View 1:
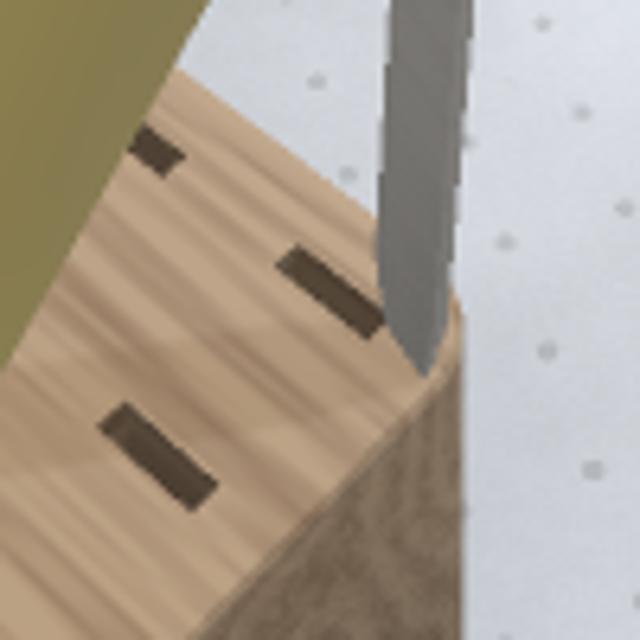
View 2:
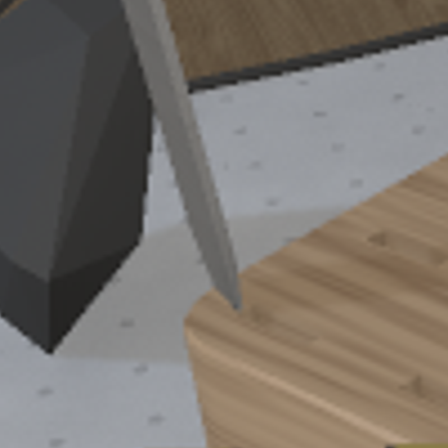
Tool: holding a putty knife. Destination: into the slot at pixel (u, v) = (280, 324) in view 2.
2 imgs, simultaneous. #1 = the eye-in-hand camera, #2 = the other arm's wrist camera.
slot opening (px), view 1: (332, 291)
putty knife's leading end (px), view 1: (405, 348)
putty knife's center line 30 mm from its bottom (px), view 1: (423, 106)
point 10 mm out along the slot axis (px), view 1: (328, 223)
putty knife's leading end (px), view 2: (228, 298)
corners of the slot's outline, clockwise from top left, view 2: (235, 315), (256, 302), (326, 333), (305, 346)
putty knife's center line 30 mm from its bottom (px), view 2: (163, 74)
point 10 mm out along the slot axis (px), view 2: (267, 248)
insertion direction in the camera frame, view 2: [0.11, 0.79, 0.60]
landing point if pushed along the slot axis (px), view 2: (229, 300)
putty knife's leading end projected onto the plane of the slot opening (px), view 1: (406, 350)
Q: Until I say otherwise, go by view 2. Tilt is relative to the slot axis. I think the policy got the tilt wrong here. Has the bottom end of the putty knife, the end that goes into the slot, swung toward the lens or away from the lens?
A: away
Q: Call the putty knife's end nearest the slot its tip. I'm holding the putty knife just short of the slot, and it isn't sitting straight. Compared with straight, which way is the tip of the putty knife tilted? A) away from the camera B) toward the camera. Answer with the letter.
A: A
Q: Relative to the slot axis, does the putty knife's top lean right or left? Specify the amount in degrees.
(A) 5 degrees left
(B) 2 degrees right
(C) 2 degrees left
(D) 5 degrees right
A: A
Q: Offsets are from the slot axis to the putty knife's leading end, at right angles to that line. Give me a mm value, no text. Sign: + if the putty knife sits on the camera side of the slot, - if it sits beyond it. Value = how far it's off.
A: -7.5
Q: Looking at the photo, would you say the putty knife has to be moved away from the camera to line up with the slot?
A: No
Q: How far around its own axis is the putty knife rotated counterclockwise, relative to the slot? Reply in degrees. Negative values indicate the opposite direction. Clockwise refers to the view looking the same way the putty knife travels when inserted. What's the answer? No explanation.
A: -17
